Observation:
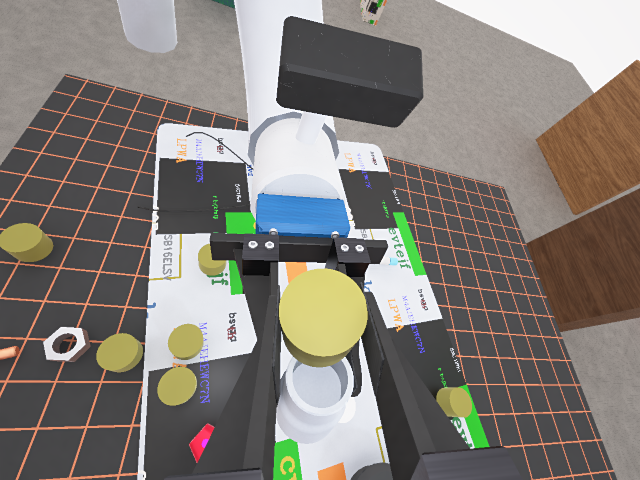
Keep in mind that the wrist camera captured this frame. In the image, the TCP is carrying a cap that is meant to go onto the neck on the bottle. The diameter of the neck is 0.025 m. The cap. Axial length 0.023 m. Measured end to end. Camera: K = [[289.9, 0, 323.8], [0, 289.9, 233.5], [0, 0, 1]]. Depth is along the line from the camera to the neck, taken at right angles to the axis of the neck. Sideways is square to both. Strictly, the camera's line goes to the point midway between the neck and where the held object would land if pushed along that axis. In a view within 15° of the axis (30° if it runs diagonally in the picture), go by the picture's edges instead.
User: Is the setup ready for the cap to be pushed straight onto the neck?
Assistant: Not yet. Tilt the cap's back end 14° away from the viewer, pivoting on its leading end. Move the cap 7 mm to the right and 16 mm toward the viewer. Then push it straight on.
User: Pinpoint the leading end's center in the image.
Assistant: (319, 327)
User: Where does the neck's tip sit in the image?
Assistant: (320, 376)
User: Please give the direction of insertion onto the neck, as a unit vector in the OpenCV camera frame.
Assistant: [-0.18, 0.70, 0.69]
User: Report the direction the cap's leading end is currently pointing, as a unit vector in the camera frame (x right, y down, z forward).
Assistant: [-0.08, 0.54, 0.84]
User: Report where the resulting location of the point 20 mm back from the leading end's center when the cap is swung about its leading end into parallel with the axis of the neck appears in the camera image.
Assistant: (328, 299)
